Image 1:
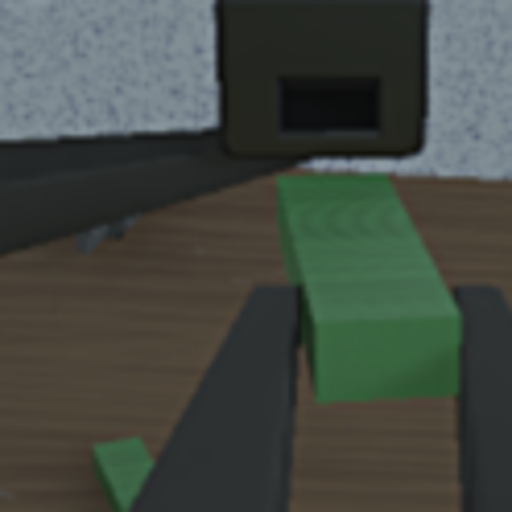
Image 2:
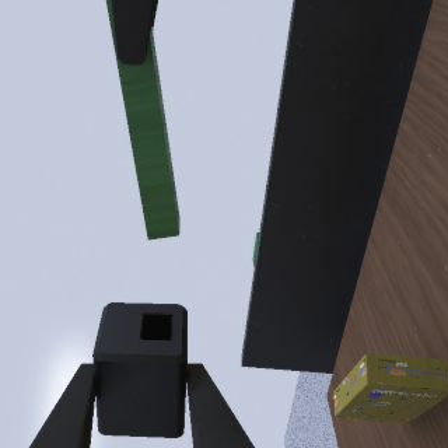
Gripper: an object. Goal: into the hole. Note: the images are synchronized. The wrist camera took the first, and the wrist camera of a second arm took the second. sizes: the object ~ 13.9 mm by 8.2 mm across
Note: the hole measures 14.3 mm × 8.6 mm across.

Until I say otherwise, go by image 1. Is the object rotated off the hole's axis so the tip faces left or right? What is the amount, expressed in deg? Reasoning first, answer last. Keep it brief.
Tip at (331, 204)
50 mm back along its center line: (377, 330)
If it were straight, that would be at (334, 408)
The difference has a component of 44.2 px right
At about 9.92 px/mm, that's 44.2 / 9.92 = 4.5 mm
Its rear end leans asin(4.5 / 50) = 5° that way, so its tip points left
Answer: 5 degrees left
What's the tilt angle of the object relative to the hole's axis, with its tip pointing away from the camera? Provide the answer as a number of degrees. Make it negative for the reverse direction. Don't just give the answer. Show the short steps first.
Tip at (331, 204)
50 mm back along its center line: (377, 330)
If it were straight, that would be at (334, 408)
The difference has a component of 72.0 px towards the camera
At about 8.55 px/mm, that's 72.0 / 8.55 = 8.4 mm
Its rear end leans asin(8.4 / 50) = 10° that way, so its tip points away from the camera
Answer: 10
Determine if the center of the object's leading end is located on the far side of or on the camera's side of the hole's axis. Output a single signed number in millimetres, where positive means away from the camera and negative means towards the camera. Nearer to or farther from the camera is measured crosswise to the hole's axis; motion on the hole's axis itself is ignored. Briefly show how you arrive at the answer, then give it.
Image 1: tip at (331, 204), hole at (329, 106)
Image 2: tip at (164, 229), hole at (157, 325)
Let g be the gap along the axis, d the offset away from image 1's camera, and s the offset to the right in image 1
s ≈ 0.1 mm
In image 1 it looks 12.8 mm out along the axis: 0.36 g + 0.93 d = 12.8
In image 2 it looks 25.8 mm out along the axis: 0.84 g - 0.02 d + 0.54 s = 25.8
Solving: g = 30.7 mm, d = 1.9 mm
Answer: 1.9
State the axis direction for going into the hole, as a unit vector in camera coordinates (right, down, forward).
[-0.05, -0.40, 0.91]
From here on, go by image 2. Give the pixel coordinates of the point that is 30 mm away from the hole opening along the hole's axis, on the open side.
(157, 232)
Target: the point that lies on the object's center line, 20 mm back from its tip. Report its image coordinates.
(152, 153)
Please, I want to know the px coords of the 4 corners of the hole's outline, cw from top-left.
(144, 312), (171, 313), (171, 339), (141, 338)
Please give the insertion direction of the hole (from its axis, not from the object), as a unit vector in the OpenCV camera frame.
[0.01, 0.83, 0.56]
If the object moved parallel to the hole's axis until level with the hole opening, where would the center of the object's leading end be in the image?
(163, 325)
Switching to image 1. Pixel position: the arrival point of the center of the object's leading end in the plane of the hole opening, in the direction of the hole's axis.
(330, 117)
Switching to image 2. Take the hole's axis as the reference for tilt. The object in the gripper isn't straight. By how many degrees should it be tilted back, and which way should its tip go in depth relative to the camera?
5°, tip away from the camera
